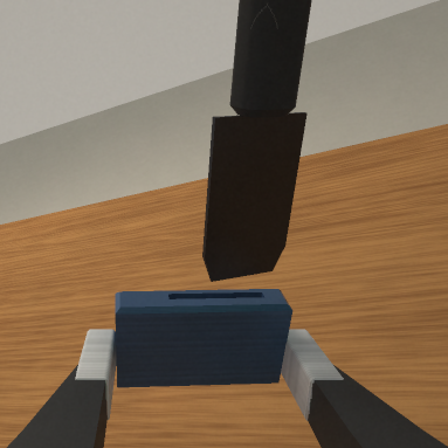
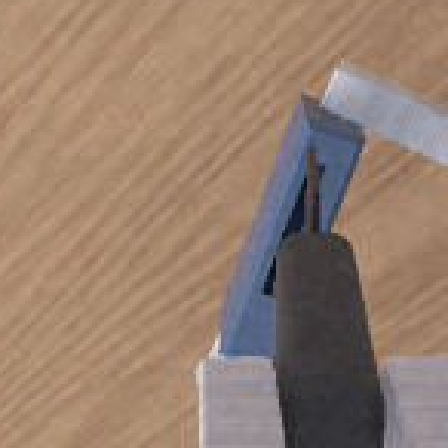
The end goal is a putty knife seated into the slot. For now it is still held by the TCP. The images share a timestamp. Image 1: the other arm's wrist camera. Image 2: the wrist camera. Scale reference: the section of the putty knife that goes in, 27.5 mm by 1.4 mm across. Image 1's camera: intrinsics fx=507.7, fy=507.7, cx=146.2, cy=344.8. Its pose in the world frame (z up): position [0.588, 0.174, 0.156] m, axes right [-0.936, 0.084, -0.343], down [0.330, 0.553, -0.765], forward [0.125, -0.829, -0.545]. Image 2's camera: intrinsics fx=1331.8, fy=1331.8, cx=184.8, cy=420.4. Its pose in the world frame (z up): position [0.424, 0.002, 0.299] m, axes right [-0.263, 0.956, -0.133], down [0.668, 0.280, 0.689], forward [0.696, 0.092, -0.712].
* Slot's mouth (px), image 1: (216, 295)
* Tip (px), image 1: (242, 276)
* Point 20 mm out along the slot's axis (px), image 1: (222, 233)
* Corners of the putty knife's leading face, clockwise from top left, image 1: (211, 280), (270, 270), (271, 271), (212, 281)
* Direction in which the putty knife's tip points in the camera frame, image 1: [-0.01, 0.85, 0.53]
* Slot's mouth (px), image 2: (293, 230)
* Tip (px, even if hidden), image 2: (308, 206)
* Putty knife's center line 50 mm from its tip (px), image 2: (315, 282)
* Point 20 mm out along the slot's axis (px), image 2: (297, 259)
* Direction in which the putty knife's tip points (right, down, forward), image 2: [0.06, -0.40, 0.92]
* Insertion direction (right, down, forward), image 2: [0.03, -0.41, 0.91]
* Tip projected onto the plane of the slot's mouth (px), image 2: (306, 197)
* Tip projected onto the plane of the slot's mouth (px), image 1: (239, 295)
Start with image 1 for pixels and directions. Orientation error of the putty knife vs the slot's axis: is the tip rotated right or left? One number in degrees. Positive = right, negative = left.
0
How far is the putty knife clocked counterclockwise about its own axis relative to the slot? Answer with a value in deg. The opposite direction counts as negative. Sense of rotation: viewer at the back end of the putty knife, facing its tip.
19
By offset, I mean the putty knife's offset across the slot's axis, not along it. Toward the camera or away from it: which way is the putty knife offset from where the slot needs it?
Away
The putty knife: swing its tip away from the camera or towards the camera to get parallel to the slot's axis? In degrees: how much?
Away, 2 degrees
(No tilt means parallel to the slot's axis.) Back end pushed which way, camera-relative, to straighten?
Toward the camera.
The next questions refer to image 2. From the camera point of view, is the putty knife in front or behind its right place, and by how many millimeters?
In front, 6 mm
